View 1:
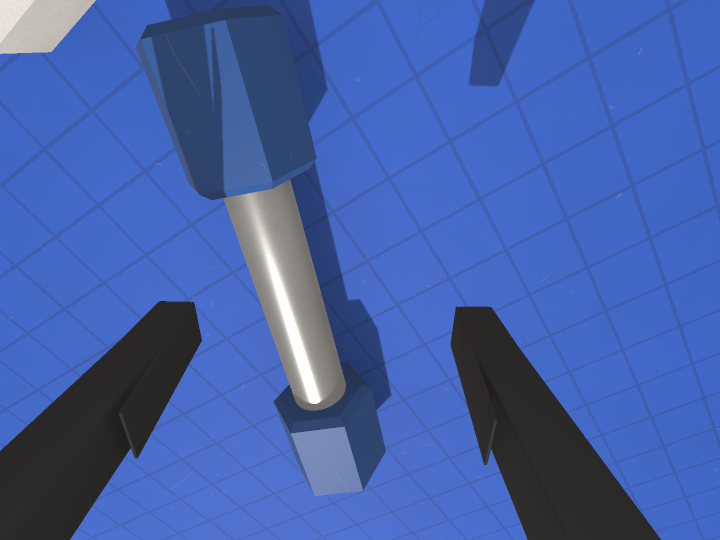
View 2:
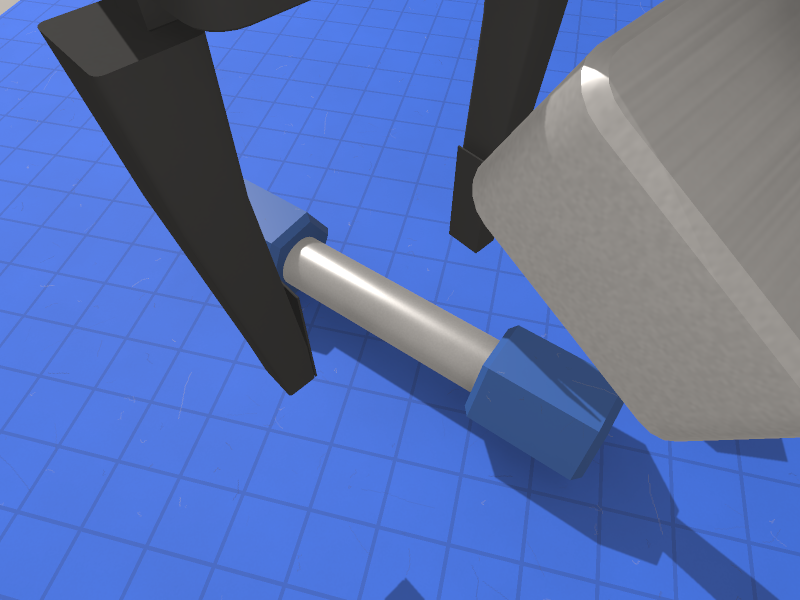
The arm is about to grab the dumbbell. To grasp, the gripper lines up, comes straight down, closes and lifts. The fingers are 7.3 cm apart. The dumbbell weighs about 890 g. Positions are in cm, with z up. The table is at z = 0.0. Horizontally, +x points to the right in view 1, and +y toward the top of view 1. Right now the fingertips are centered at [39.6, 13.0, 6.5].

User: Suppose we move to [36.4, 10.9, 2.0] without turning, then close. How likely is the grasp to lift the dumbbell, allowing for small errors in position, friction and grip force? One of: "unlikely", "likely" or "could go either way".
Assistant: could go either way

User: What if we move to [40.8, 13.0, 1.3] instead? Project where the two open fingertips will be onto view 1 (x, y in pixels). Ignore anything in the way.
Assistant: [273, 244] and [458, 248]

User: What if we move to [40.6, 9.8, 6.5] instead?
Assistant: [247, 402] and [474, 406]

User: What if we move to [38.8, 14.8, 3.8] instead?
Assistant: [192, 228] and [418, 232]

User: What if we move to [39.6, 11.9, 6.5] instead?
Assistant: [204, 351] and [449, 355]

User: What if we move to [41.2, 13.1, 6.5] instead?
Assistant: [252, 318] and [508, 323]

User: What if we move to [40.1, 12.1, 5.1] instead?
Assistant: [232, 321] and [456, 324]

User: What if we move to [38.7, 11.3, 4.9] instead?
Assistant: [198, 336] and [413, 339]

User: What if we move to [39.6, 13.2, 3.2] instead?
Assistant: [229, 263] and [436, 267]
